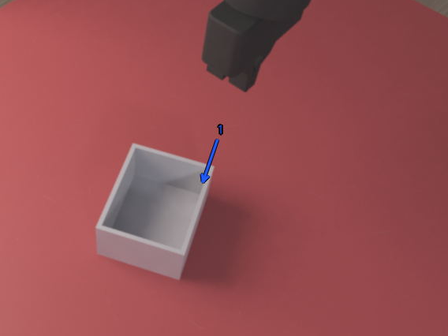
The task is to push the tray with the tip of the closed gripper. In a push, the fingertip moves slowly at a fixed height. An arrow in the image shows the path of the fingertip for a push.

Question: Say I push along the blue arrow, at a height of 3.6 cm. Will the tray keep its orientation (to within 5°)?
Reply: No.

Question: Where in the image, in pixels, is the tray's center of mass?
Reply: [155, 213]

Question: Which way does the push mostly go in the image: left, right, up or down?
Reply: down

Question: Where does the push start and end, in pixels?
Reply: From [217, 140] to [203, 181]
